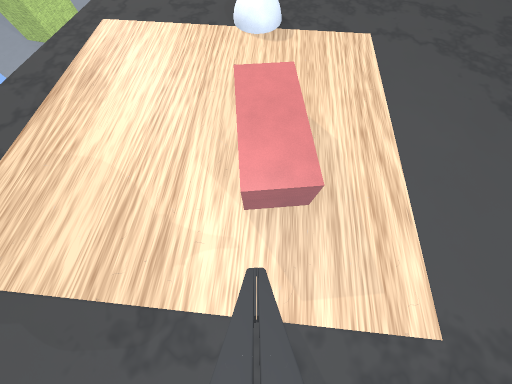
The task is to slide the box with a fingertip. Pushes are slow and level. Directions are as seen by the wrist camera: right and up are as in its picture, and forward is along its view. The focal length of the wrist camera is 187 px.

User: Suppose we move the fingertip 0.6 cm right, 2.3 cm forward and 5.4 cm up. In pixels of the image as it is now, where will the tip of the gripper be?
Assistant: (264, 182)

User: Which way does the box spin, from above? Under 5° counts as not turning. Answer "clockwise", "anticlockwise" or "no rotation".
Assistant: no rotation

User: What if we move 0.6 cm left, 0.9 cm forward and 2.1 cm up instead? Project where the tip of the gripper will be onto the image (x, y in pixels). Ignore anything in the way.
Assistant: (247, 232)

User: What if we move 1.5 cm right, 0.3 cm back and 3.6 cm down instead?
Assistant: (281, 332)
